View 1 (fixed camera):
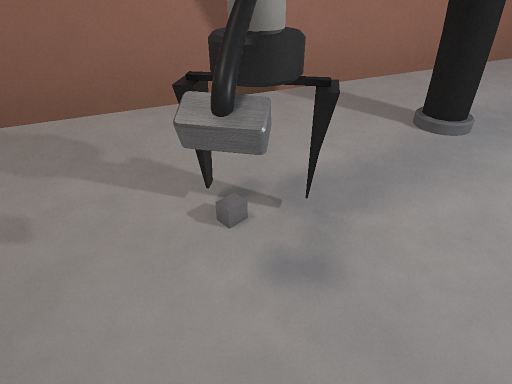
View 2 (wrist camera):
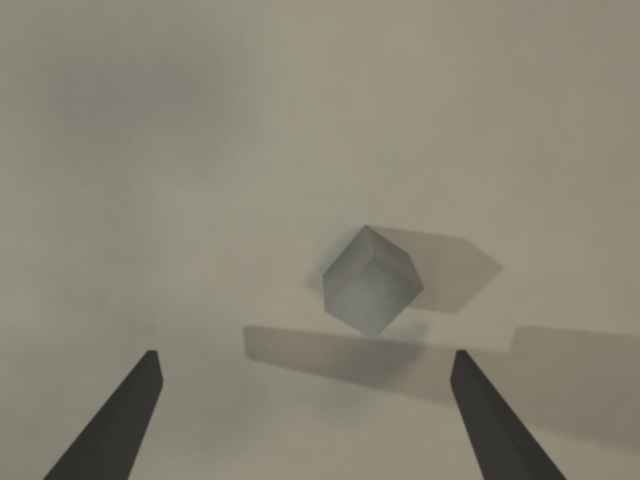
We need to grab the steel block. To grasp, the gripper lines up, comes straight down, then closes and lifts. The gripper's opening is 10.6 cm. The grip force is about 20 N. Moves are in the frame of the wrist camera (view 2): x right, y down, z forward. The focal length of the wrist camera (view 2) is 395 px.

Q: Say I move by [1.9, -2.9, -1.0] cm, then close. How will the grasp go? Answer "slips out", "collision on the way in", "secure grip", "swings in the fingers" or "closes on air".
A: secure grip
